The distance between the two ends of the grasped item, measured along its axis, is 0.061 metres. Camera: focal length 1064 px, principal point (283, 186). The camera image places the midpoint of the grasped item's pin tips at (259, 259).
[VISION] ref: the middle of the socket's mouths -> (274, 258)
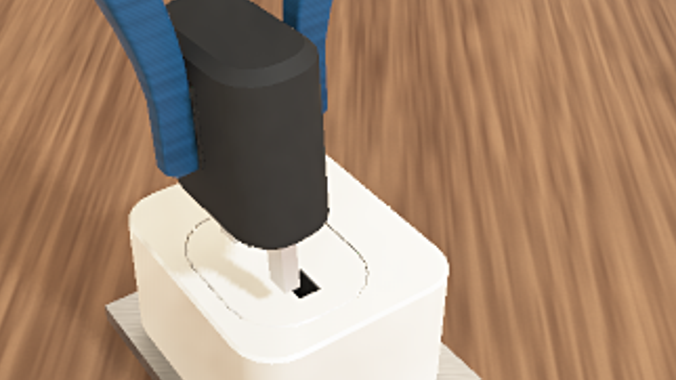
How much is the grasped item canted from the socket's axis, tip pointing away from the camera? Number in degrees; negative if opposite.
-0.9

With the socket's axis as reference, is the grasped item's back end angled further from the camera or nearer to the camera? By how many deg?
0.9° further

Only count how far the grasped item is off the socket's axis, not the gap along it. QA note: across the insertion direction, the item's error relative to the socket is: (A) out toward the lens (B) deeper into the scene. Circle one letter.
A

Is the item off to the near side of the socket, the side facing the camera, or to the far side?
near

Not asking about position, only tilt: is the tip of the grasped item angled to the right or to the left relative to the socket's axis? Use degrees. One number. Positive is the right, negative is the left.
+3.7

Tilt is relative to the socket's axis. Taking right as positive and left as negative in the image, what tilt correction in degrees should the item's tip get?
-3.7°

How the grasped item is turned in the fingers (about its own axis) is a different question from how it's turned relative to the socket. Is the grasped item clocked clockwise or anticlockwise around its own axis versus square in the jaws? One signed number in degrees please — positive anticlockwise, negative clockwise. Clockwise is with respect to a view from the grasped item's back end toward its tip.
0.0
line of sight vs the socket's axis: 48.5°
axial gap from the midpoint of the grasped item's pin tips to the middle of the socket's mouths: 6.3 mm
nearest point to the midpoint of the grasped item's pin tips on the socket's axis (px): (274, 238)
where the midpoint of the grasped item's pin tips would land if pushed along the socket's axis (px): (259, 279)
